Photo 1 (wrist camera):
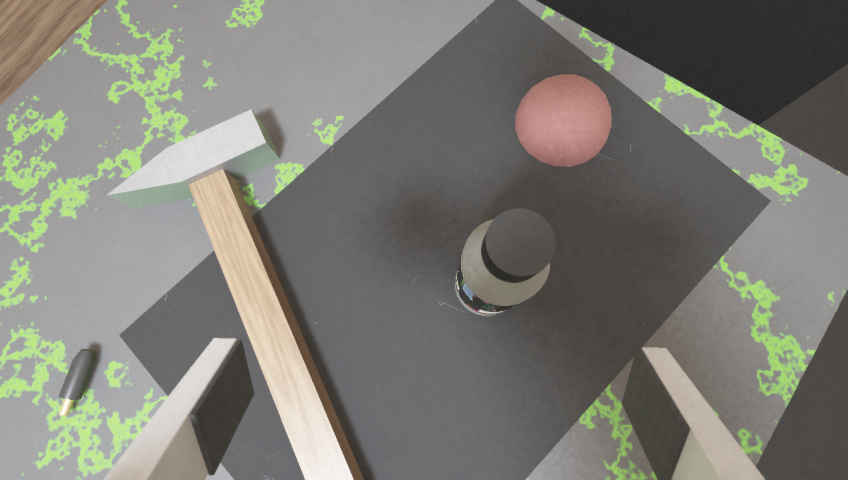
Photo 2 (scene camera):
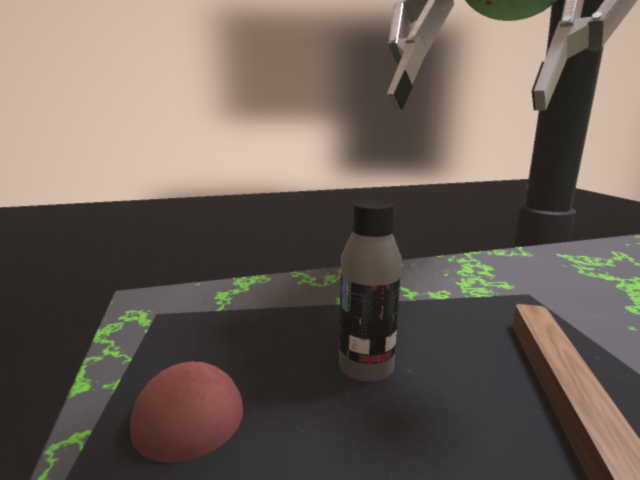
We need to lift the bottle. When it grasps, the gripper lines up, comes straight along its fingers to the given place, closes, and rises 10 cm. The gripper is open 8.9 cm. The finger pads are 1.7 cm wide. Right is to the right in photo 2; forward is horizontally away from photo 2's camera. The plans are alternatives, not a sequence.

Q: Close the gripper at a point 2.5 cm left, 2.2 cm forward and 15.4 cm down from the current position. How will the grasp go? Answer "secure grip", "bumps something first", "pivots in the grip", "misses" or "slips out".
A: misses

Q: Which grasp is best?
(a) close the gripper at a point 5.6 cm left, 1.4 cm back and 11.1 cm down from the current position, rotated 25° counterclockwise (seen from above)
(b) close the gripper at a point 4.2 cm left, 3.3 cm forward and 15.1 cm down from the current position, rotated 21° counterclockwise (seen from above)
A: (a)

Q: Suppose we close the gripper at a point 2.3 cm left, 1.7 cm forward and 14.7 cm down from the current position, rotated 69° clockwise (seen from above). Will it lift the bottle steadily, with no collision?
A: No.

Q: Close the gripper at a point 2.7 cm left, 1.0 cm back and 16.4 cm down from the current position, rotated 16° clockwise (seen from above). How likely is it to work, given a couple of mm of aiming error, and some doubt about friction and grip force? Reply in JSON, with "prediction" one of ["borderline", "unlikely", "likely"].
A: {"prediction": "unlikely"}

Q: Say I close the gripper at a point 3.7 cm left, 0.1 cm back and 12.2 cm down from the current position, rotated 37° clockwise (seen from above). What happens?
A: A finger catches its edge, and pushes it aside.

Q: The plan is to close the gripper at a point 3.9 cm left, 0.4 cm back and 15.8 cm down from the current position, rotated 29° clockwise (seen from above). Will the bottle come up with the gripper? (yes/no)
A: no

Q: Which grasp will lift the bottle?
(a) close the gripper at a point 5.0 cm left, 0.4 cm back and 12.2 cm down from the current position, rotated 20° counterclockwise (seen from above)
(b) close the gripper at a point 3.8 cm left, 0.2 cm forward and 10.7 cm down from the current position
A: (a)

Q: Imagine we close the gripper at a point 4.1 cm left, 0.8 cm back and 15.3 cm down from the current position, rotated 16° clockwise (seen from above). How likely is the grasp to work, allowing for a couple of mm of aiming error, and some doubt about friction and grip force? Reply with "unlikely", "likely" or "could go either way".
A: could go either way
